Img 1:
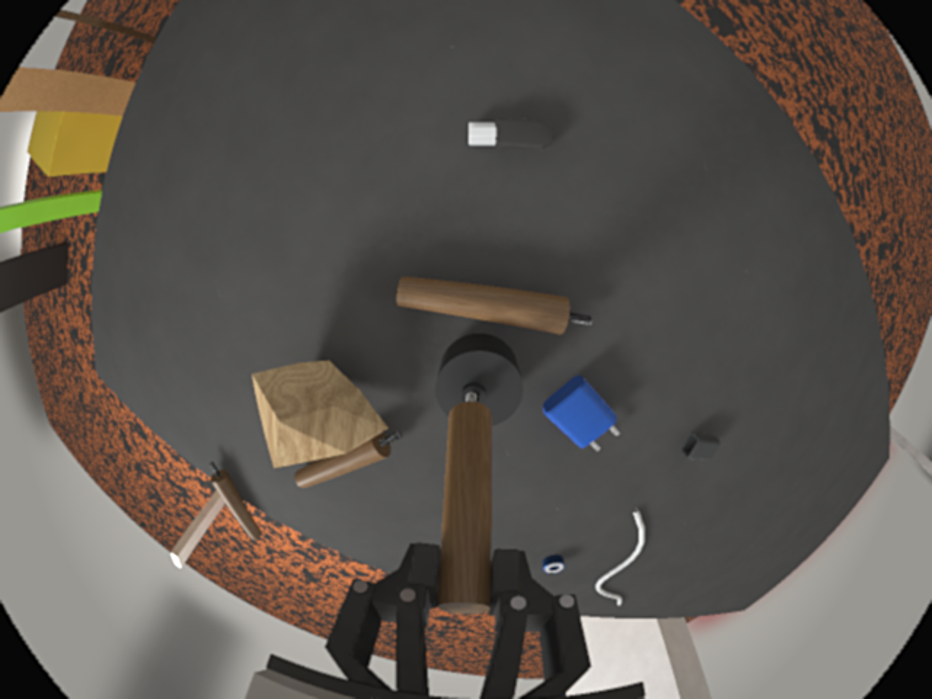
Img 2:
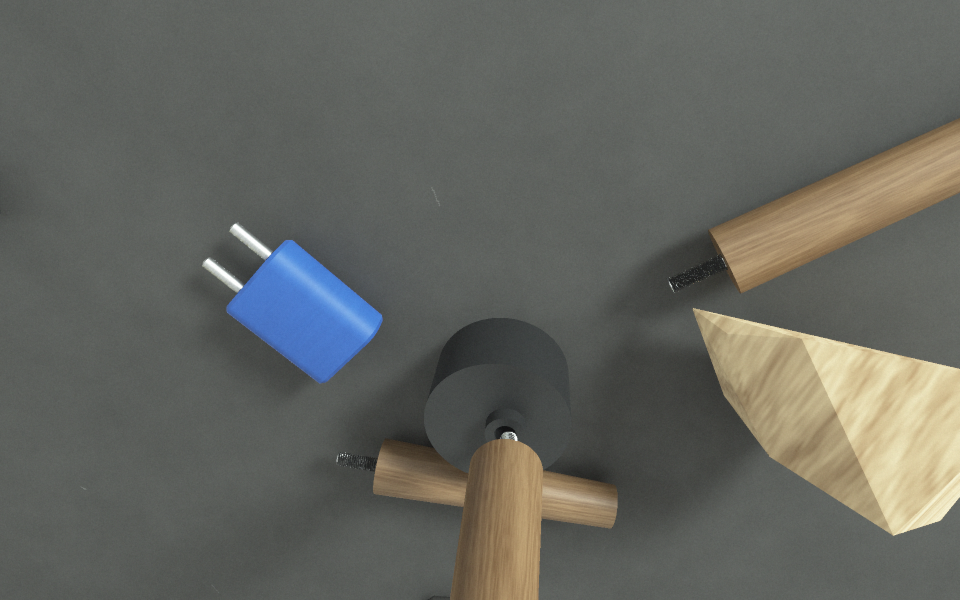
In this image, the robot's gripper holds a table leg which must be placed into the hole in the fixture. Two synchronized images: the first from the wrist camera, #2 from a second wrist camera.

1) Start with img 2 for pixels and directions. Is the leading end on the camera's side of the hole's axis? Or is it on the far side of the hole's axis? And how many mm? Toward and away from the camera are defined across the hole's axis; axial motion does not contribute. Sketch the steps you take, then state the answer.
Img 2: leading end at x=508, y=438, hole at x=505, y=434
Img 1: leading end at x=471, y=396, hole at x=473, y=397
Let g be the gap along the axis, d the offset away from img 2's camera, and s the offset to the right in img 2
s ≈ 1.4 mm
In img 2 it looks 1.1 mm out along the axis: 0.66 g + 0.75 d = 1.1
In img 1 it looks -0.6 mm out along the axis: 0.5 g - 0.86 d - 0.03 s = -0.6
Solving: g = 0.6 mm, d = 1.0 mm
Answer: 1.0 mm to the far side
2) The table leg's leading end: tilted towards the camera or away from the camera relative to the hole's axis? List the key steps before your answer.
If it were straight, the table leg would be seen about 42° from end-on
It's seen about 33° from end-on
Its rear end leans 42 - 33 = 9° towards the camera, so its leading end points away from the camera
Answer: away
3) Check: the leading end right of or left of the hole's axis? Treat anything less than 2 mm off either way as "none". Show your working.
Leading end at x=508, y=438, hole at x=505, y=434
Gap along the axis ≈ 0.6 mm
Pushed straight in, it lands at x=509, y=437
Its miss has a component of 4.0 px right
Scale that way ≈ 2.93 px/mm
Offset = 4.0 / 2.93 = 1.4 mm
Answer: none
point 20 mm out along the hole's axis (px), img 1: x=473, y=416
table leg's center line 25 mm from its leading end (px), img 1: x=470, y=426
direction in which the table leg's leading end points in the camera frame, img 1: [0.03, -0.51, 0.86]
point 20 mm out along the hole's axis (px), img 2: x=501, y=478
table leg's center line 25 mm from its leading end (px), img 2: x=504, y=484
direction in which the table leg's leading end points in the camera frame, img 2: [0.10, -0.32, 0.94]
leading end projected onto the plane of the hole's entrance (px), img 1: x=471, y=395
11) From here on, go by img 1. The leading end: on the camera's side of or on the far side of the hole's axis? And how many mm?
1.0 mm to the camera's side
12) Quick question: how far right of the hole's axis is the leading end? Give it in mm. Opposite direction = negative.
-1.3
